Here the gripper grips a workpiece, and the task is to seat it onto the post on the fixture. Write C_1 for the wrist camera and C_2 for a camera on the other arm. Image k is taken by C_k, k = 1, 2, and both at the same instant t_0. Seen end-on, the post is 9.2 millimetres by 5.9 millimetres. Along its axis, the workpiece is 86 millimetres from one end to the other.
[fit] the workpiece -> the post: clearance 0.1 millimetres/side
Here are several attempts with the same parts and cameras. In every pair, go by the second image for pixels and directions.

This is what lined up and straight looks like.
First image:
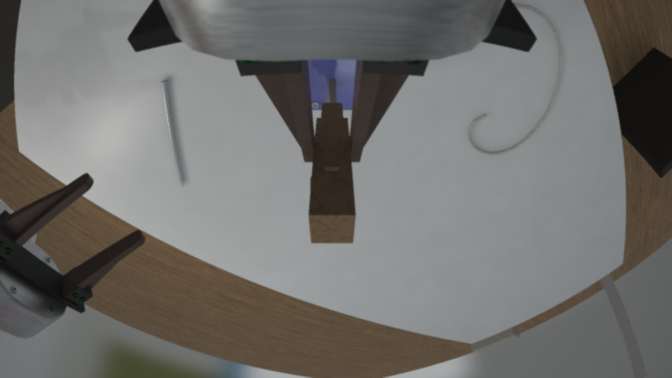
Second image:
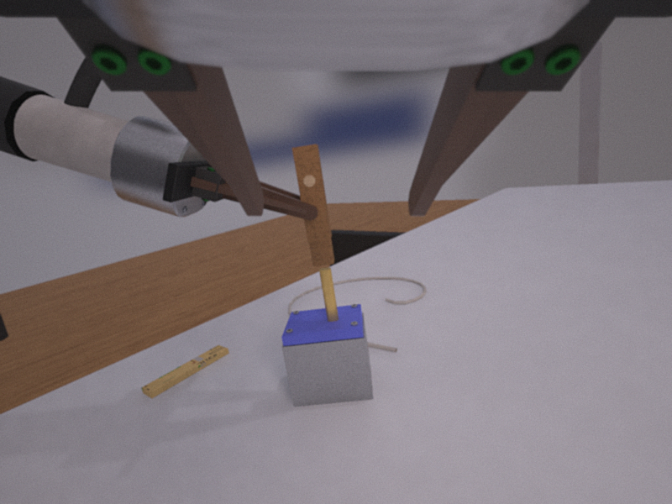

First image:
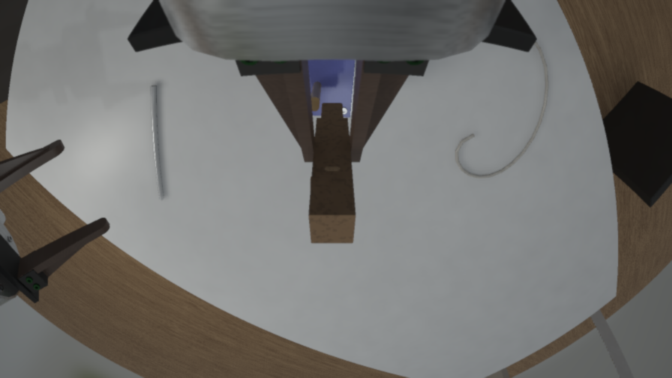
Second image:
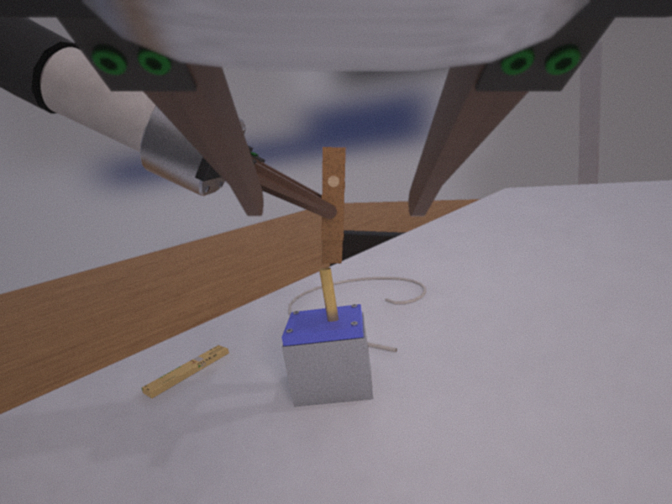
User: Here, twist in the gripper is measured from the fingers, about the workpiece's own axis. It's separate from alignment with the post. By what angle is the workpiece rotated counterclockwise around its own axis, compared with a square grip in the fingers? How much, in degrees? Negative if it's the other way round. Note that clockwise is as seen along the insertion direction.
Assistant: 0
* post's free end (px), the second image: (324, 269)
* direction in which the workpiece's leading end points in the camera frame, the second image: [-0.02, 0.96, 0.26]
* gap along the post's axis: 2 mm

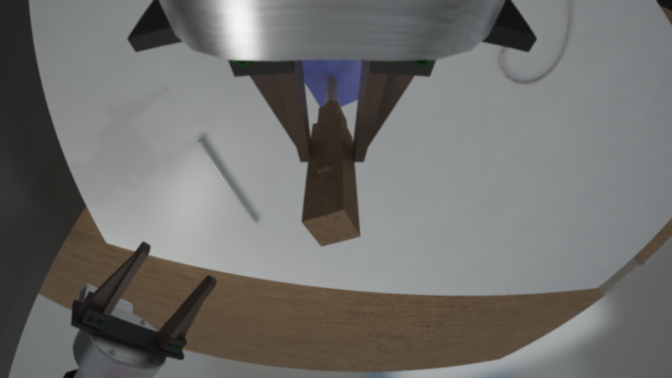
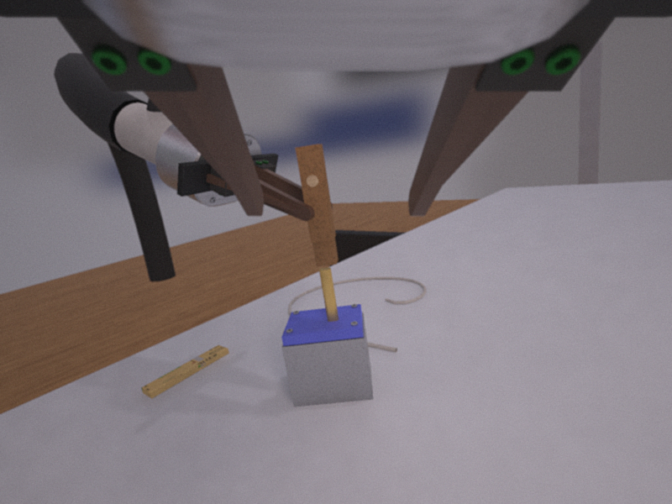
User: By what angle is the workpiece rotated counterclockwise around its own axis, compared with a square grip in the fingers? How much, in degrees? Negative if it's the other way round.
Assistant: 24
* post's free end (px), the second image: (324, 269)
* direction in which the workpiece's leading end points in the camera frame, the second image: [0.14, 0.96, 0.25]
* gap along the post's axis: 4 mm

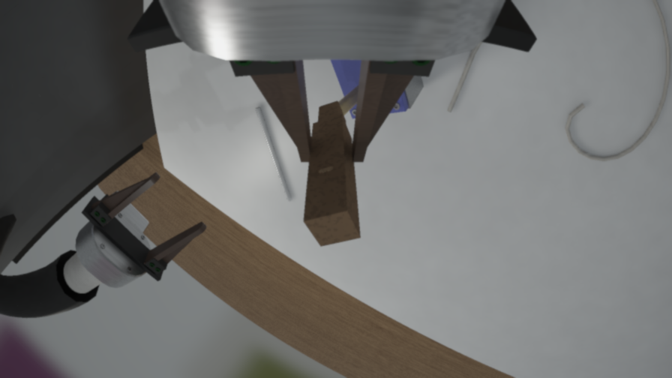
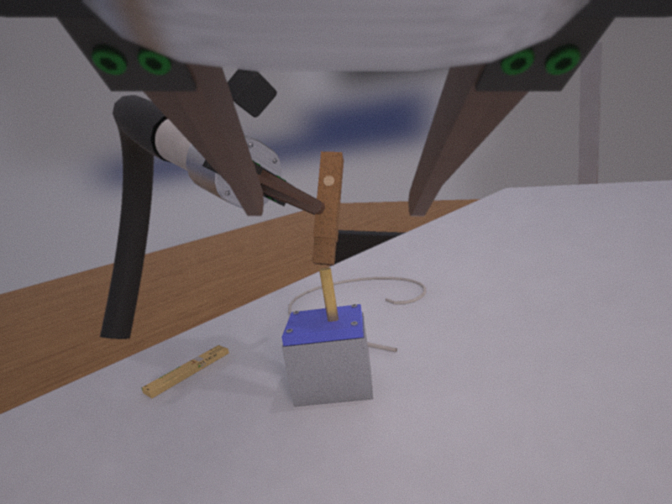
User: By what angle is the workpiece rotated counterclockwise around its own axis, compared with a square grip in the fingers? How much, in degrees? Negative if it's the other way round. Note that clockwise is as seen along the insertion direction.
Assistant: 20
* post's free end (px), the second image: (324, 269)
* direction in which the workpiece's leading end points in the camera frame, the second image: [-0.08, 0.98, -0.15]
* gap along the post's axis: 4 mm

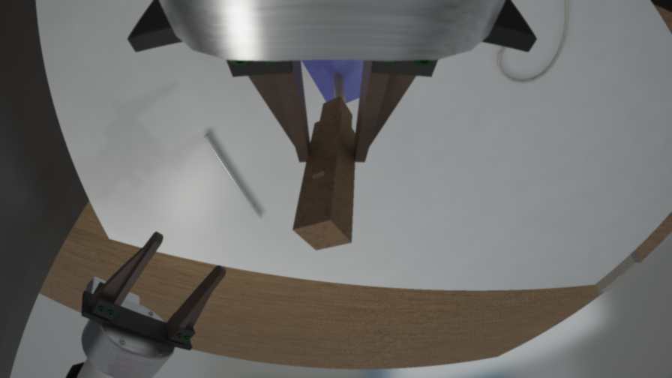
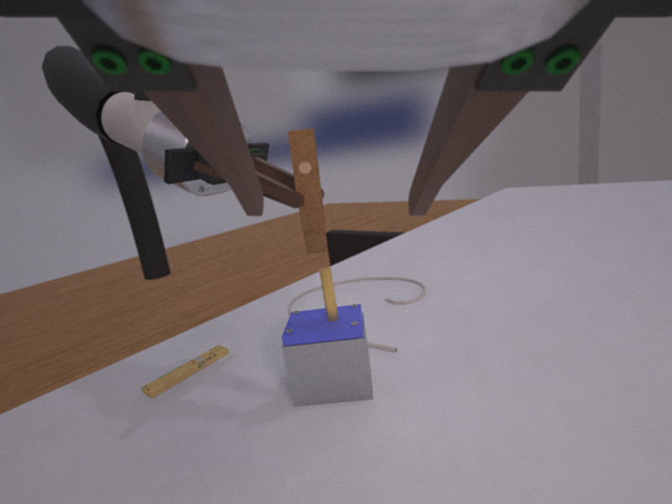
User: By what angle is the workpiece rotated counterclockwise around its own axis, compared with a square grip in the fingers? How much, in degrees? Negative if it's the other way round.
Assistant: 30
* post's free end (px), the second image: (324, 269)
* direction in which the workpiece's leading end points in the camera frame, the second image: [0.11, 0.93, 0.36]
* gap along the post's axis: 15 mm

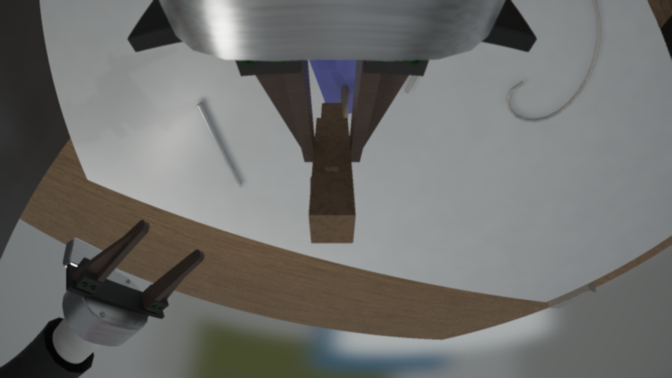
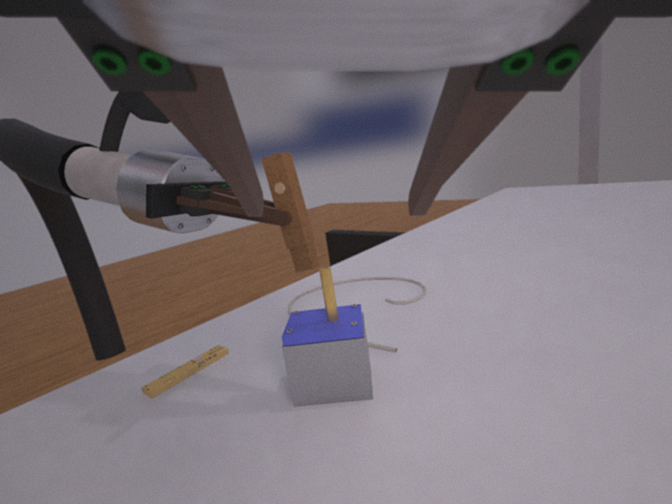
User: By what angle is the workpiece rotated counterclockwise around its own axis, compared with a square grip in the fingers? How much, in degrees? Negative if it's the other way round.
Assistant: 0
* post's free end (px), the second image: (324, 269)
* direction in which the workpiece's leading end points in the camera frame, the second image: [0.26, 0.96, 0.11]
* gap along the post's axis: 3 mm
